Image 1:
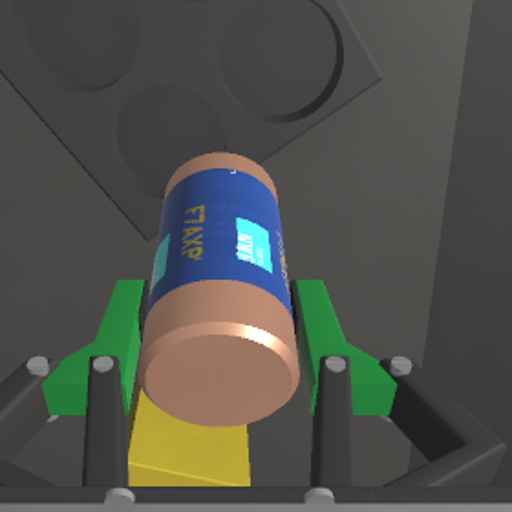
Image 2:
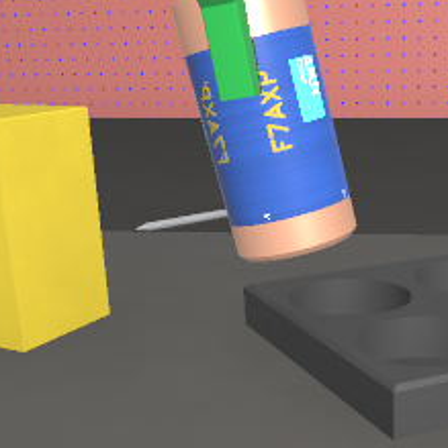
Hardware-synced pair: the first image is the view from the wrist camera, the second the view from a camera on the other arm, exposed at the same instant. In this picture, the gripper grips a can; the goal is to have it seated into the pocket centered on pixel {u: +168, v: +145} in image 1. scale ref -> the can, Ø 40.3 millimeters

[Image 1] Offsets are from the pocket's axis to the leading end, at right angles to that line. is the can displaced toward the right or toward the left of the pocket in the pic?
toward the right

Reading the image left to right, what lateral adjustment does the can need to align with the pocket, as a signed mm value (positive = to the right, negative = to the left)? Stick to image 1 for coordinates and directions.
-22 mm

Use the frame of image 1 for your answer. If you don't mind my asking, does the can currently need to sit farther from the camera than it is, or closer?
closer

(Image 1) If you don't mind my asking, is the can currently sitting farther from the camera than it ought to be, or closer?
farther

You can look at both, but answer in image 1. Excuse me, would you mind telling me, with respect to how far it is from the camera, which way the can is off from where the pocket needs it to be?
Too far from the camera

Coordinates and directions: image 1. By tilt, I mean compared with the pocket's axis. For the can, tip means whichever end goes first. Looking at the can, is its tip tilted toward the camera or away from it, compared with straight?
toward

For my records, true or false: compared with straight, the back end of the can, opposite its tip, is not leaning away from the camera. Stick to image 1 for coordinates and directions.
False

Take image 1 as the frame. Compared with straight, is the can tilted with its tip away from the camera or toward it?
It's tilted with its tip toward the camera.
